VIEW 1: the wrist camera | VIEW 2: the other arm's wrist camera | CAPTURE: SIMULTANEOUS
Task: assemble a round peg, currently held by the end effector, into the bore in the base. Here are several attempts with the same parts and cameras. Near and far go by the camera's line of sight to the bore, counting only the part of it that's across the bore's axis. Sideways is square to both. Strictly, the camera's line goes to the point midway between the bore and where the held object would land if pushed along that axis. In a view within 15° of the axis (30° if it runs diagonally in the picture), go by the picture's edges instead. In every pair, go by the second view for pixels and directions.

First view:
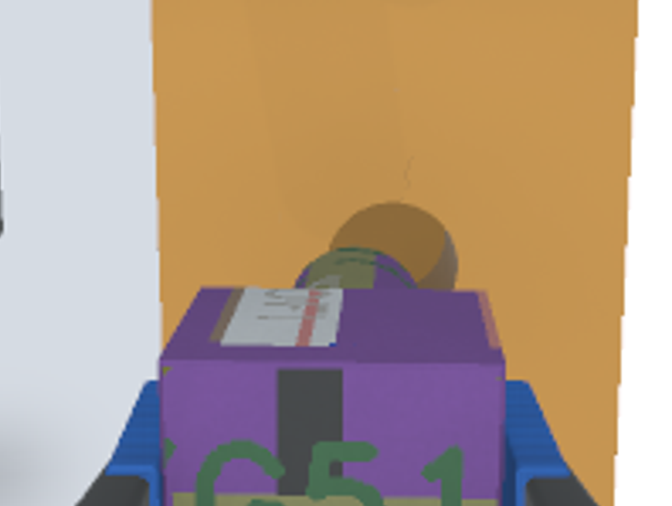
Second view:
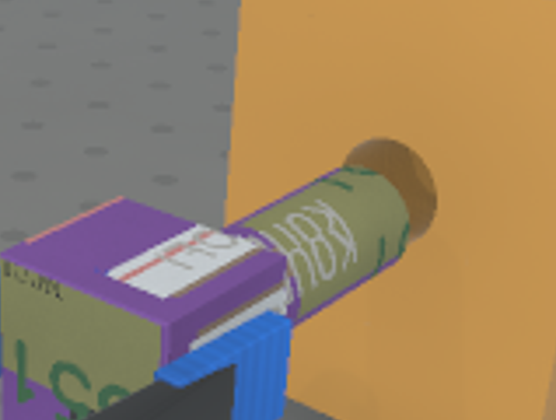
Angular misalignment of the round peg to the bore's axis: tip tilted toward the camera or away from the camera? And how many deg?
away, 2°
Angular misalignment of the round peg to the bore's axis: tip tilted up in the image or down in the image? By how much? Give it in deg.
up, 2°
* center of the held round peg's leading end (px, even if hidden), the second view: [365, 215]
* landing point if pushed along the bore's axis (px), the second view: [416, 189]
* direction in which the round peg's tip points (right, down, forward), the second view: [0.69, -0.34, 0.64]
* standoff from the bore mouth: 18 mm

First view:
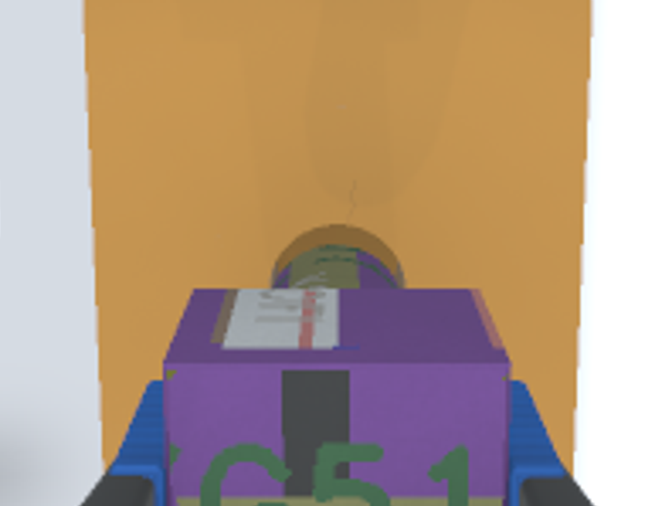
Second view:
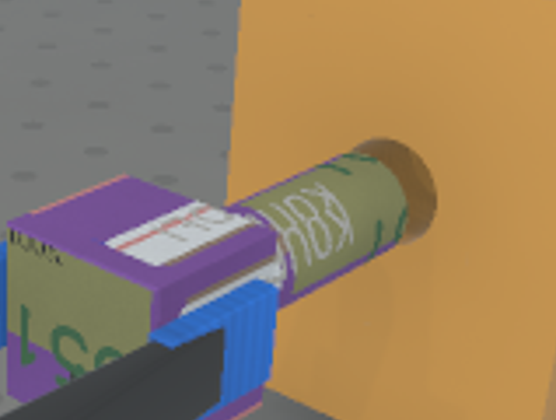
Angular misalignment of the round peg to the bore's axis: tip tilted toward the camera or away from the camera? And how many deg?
0°
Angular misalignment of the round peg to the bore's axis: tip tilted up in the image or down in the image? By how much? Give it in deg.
0°
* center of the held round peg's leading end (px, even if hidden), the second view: [366, 201]
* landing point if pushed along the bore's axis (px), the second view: [388, 190]
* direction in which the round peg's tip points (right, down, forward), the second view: [0.72, -0.32, 0.61]
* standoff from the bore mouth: 8 mm
